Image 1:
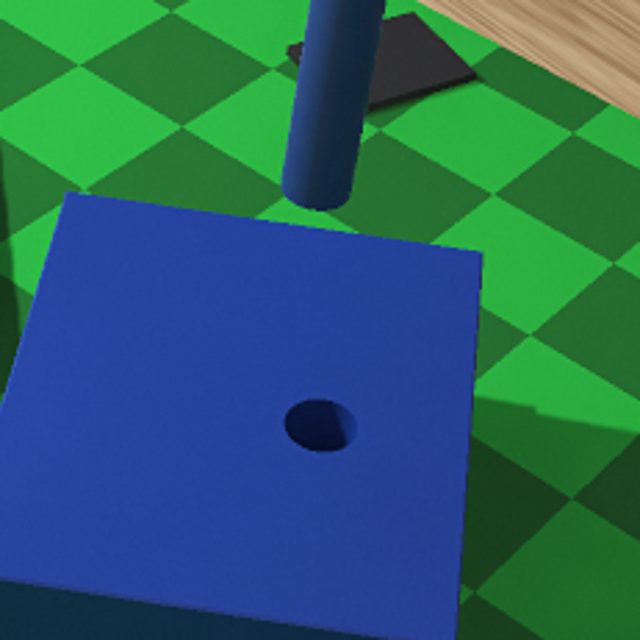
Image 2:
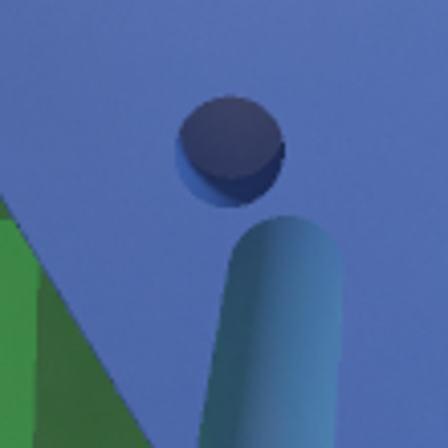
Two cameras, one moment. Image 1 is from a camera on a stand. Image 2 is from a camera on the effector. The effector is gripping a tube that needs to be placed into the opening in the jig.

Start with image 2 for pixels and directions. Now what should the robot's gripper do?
Shift the tube 6 mm left and 1 mm down in the image. Then guide it straight in.
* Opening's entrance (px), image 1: (320, 425)
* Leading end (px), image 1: (315, 188)
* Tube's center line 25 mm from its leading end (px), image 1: (341, 42)
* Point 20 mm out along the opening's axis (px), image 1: (334, 326)
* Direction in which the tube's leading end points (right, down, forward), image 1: [-0.13, 0.80, 0.59]
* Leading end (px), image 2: (285, 273)
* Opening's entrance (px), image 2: (229, 152)
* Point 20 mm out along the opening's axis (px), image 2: (223, 206)
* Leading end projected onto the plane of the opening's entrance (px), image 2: (289, 148)
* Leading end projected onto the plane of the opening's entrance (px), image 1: (287, 407)
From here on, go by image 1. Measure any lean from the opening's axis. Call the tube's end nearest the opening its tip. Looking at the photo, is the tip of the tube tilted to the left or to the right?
To the left.
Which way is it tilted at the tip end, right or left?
left
